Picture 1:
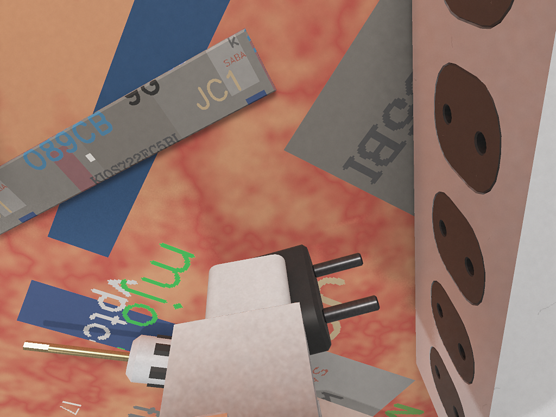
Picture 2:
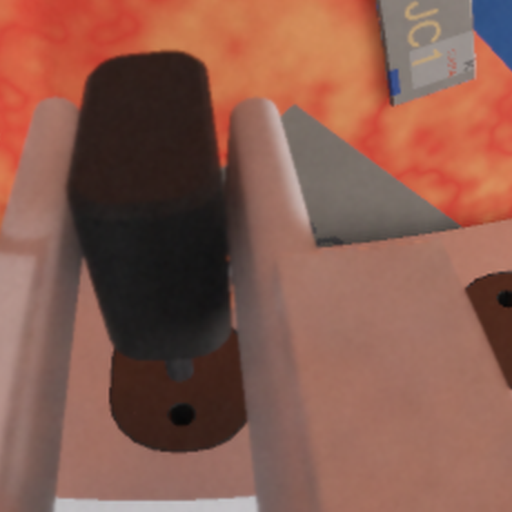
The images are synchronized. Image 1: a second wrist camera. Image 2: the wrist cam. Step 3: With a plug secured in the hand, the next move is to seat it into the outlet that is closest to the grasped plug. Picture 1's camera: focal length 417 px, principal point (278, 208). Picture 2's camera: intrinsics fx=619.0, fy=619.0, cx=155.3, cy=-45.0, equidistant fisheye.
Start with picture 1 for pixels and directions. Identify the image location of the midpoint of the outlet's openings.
(455, 246)

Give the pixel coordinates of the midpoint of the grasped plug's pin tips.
(369, 279)

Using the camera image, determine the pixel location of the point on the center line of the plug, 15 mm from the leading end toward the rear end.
(321, 291)

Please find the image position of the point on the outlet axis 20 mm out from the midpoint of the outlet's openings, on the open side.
(391, 259)

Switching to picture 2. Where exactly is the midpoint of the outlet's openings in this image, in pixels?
(180, 377)

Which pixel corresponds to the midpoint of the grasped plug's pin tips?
(179, 328)

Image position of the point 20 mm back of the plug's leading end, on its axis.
(166, 257)

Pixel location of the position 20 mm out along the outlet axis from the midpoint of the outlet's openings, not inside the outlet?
(180, 328)

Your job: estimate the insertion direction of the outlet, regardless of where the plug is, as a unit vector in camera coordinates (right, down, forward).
[0.03, 0.93, 0.36]

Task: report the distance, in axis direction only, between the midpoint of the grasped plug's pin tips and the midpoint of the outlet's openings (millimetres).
28.8

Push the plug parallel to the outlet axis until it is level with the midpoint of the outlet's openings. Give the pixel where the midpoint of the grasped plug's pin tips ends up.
(179, 400)

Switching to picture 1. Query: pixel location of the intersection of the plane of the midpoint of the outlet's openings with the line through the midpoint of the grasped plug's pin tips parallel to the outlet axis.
(463, 260)

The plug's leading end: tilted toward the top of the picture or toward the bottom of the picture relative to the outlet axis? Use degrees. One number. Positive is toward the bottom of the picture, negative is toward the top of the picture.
-4

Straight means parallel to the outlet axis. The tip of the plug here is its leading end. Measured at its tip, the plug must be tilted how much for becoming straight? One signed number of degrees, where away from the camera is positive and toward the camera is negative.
+4°

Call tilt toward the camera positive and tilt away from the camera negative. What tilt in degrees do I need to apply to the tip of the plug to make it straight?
-4°

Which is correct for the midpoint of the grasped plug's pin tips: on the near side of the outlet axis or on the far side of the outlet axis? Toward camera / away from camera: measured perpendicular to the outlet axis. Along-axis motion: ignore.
near side
